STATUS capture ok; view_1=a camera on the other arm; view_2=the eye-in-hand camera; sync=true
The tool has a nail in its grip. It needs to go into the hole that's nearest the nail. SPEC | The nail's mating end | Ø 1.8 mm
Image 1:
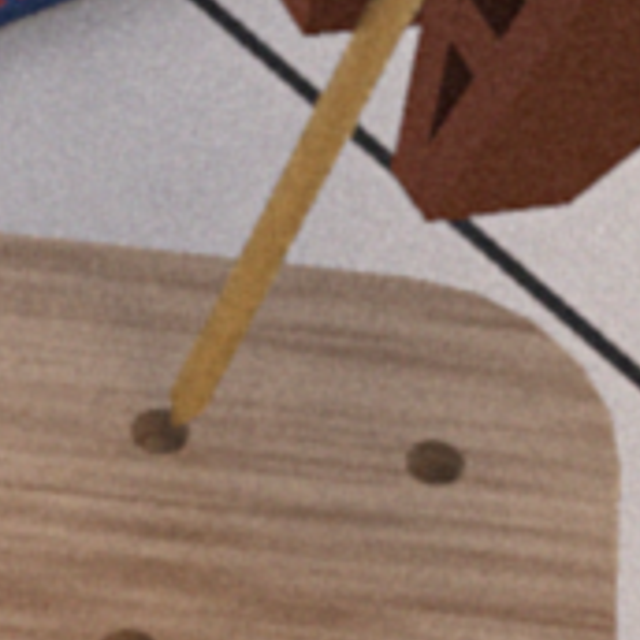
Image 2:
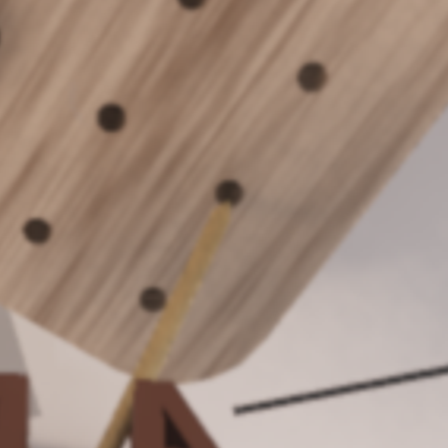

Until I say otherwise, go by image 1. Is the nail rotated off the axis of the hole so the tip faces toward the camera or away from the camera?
away
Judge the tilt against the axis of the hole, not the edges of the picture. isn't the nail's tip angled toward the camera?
no
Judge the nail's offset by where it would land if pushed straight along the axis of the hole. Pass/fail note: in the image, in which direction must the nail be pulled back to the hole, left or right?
Left
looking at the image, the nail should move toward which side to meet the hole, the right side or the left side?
the left side
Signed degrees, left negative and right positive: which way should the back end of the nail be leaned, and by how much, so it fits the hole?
-12°
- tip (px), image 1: (174,425)
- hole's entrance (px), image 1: (159,431)
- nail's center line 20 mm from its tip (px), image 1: (287,207)
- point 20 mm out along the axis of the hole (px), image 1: (175,126)
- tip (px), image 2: (227,202)
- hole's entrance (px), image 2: (229,193)
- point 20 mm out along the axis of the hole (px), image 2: (243,292)
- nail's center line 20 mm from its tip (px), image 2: (173,316)
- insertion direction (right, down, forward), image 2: [-0.05, -0.61, 0.79]
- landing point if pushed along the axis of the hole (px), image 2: (227,201)
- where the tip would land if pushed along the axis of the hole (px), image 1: (174,427)
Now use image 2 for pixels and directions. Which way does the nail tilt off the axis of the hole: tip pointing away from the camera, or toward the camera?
toward
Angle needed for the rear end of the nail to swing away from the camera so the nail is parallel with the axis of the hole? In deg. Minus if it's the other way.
-2
